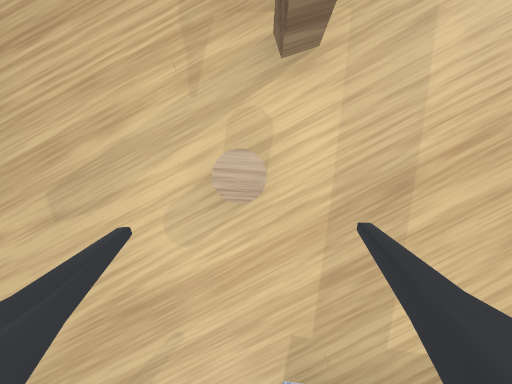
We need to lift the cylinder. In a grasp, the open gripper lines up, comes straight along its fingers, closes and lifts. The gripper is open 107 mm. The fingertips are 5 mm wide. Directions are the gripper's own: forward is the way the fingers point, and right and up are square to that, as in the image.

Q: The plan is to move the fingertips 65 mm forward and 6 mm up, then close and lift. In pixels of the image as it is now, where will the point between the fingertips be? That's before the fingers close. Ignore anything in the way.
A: (248, 171)

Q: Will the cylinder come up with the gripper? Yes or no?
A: Yes
